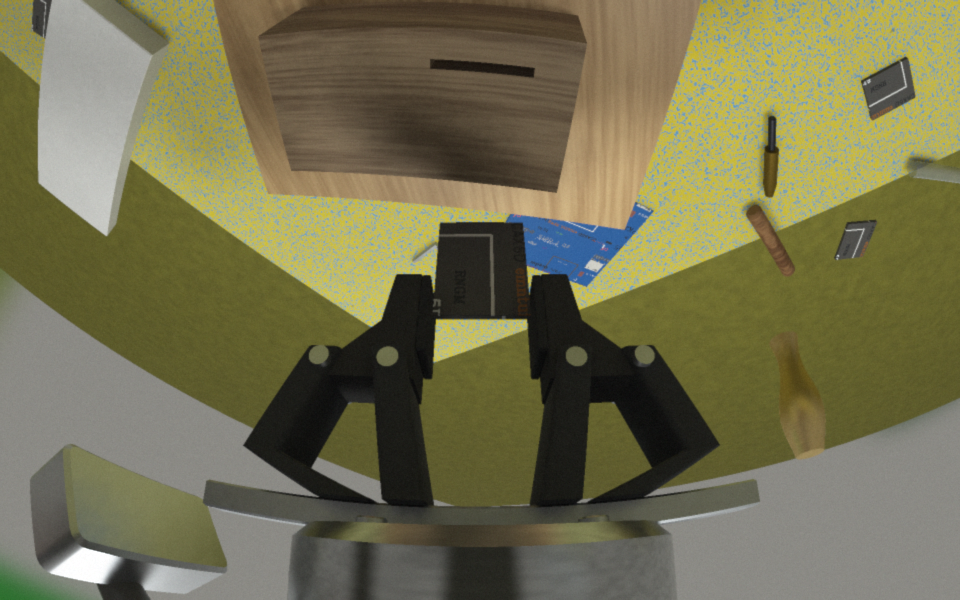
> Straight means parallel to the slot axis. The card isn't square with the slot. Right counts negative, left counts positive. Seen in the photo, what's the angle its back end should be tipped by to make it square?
7°

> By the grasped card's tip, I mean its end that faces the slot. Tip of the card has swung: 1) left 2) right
1

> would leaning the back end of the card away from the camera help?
no

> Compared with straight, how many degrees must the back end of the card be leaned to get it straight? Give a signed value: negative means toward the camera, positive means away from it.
-2°

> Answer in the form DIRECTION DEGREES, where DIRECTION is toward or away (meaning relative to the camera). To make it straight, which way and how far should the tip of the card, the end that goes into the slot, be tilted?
away 2

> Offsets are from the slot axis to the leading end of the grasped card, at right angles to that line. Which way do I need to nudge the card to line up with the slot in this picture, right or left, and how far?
Left, 8.3 mm

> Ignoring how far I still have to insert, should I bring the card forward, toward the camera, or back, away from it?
I should bring it forward.

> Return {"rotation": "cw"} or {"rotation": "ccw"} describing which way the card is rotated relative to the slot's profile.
{"rotation": "ccw"}

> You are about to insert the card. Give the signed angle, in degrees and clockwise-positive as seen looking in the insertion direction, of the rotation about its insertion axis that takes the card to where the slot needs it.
+3°
